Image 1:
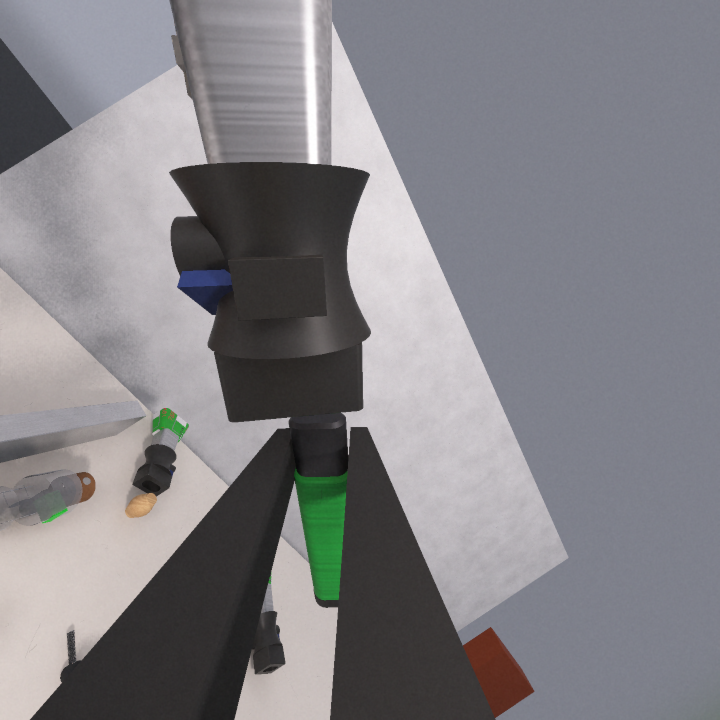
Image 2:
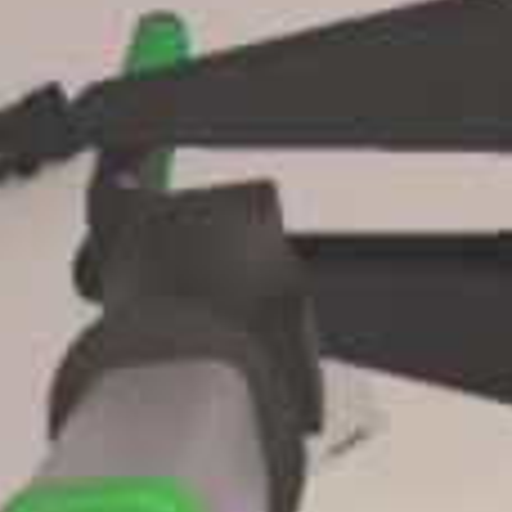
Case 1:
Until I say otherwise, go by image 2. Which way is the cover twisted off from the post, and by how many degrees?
Counterclockwise, 9°
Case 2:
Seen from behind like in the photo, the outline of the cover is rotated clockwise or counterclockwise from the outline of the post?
counterclockwise
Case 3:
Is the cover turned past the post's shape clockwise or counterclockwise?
counterclockwise
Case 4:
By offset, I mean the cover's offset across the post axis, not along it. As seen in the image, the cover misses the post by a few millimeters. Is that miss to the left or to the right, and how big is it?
To the right, 16.6 mm
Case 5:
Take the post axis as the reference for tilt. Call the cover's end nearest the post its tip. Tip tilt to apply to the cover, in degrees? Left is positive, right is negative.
+5°
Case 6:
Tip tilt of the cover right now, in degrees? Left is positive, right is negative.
-5°
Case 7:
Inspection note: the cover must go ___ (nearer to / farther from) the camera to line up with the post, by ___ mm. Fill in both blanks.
Farther from, 2.9 mm
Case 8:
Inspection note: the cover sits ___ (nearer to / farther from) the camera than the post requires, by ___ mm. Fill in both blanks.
Nearer to, 2.9 mm
